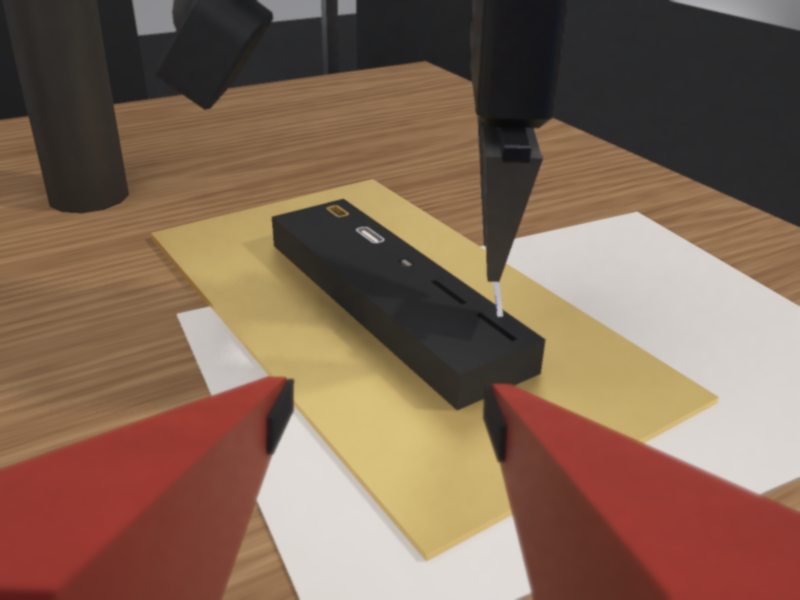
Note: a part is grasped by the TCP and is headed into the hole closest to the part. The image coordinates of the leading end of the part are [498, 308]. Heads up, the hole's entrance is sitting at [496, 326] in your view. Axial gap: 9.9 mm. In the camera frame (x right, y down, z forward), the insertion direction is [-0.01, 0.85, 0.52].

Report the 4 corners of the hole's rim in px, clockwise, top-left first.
[475, 314], [481, 312], [517, 339], [512, 341]

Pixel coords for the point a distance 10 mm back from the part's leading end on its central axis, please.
[496, 286]

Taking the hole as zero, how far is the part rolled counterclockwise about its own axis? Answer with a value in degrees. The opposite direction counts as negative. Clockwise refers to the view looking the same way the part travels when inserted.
-36

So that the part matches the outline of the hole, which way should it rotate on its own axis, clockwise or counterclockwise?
counterclockwise

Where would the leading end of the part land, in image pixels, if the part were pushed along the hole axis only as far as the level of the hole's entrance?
[496, 327]

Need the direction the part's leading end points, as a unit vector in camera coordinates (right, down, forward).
[0.14, 0.95, 0.27]

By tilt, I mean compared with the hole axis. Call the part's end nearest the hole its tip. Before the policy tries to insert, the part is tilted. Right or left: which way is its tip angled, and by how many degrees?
Right, 11 degrees

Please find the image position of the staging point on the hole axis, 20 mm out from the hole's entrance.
[499, 287]

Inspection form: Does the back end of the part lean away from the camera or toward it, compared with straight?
The back end leans 14° away from the camera.

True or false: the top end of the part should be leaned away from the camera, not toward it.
False
